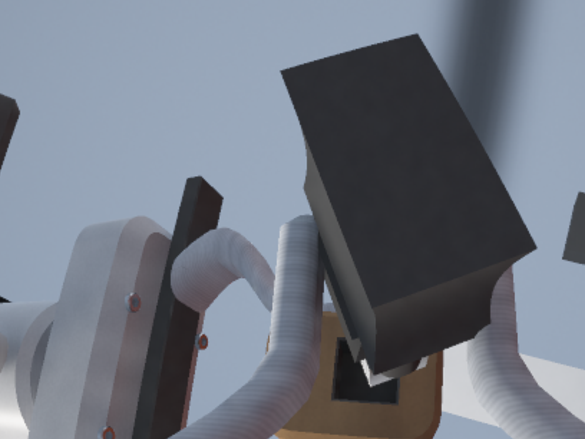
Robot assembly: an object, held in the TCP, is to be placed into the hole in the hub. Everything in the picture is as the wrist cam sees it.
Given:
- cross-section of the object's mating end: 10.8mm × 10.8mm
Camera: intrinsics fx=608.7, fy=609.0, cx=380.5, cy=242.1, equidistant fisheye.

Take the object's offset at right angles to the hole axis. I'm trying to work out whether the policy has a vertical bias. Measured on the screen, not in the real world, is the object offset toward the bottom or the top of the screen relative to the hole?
Top

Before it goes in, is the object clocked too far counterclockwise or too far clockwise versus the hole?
counterclockwise

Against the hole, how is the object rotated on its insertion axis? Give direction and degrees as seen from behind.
Anticlockwise 25°

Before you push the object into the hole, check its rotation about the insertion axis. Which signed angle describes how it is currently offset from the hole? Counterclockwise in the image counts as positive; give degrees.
+25°

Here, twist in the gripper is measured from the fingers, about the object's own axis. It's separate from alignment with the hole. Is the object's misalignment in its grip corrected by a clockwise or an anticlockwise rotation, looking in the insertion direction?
Clockwise

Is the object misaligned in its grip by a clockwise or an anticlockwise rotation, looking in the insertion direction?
Anticlockwise

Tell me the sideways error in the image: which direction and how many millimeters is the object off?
Right, 4 mm
